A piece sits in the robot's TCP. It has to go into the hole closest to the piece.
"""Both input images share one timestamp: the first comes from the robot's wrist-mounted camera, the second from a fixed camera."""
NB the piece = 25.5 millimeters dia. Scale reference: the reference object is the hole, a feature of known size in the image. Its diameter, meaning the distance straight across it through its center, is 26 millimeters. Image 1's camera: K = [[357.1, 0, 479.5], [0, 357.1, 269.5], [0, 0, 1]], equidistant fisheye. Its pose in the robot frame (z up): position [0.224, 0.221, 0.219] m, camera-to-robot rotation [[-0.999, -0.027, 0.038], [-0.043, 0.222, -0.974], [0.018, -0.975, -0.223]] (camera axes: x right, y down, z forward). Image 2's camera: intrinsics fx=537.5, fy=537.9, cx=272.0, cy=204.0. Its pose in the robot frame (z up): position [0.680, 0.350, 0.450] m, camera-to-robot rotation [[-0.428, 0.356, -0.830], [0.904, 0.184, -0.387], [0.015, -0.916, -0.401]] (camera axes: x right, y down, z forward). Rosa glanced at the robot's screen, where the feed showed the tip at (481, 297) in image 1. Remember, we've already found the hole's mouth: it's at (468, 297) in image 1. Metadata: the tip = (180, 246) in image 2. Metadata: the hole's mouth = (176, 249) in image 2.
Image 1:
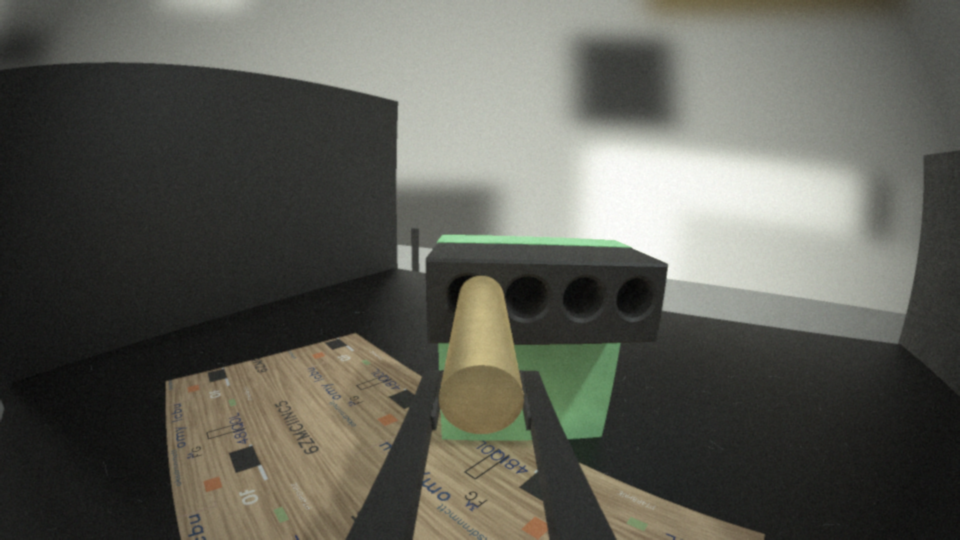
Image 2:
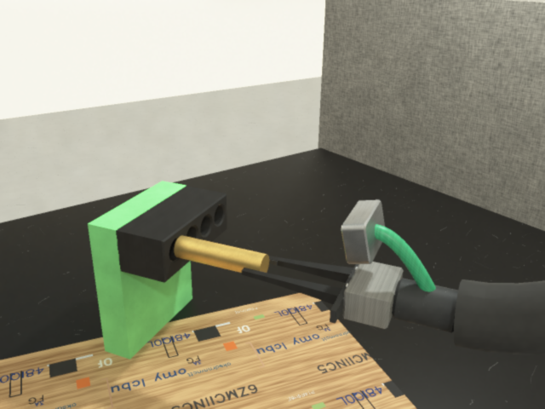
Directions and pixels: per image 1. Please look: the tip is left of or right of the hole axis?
Right
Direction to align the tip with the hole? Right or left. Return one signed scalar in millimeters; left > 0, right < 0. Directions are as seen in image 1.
7.6
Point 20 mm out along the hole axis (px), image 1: (466, 309)
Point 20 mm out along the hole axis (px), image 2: (191, 253)
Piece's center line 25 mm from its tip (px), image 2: (199, 250)
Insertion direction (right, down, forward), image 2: [-0.92, -0.17, 0.35]
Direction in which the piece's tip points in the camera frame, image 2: [-0.92, -0.17, 0.35]
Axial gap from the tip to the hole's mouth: 0.1 mm
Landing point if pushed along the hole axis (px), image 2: (180, 246)
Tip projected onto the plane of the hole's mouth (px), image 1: (481, 297)
